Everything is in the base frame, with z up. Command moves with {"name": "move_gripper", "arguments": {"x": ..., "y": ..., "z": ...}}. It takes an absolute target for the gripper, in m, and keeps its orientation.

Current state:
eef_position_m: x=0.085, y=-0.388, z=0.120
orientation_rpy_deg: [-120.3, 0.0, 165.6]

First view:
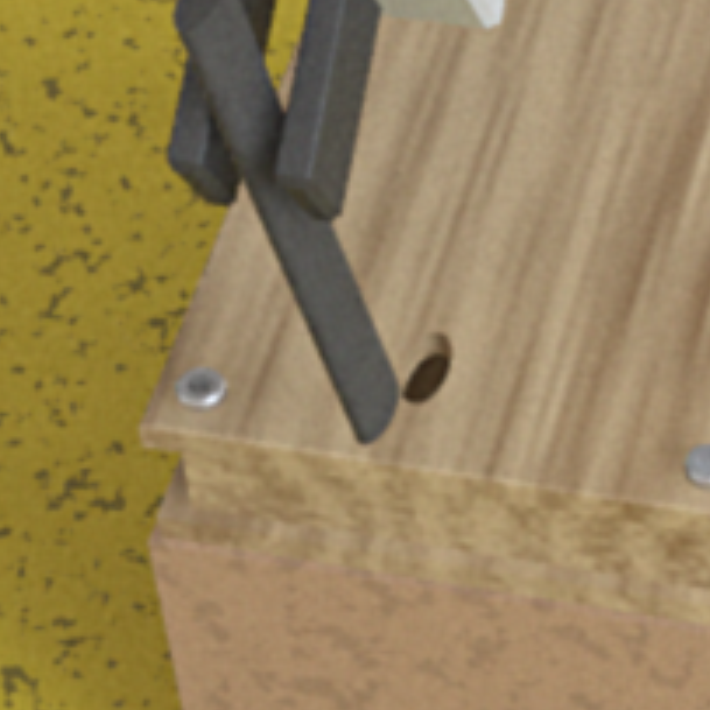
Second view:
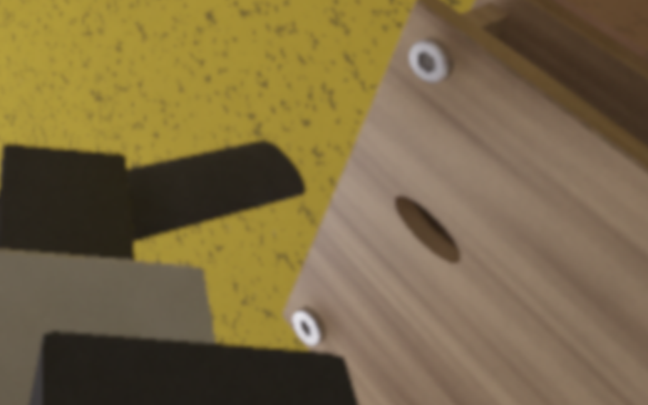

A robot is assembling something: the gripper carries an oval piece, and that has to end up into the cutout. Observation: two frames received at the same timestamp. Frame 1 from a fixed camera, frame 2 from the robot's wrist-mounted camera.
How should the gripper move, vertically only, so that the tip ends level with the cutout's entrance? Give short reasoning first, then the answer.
Now at x=0.085, y=-0.388, z=0.120
Move by x=0.000, y=0.000, z=-0.011
x: 0.085 + 0.000 = 0.085
y: -0.388 + 0.000 = -0.388
z: 0.120 - 0.011 = 0.109
Answer: {"name": "move_gripper", "arguments": {"x": 0.085, "y": -0.388, "z": 0.109}}
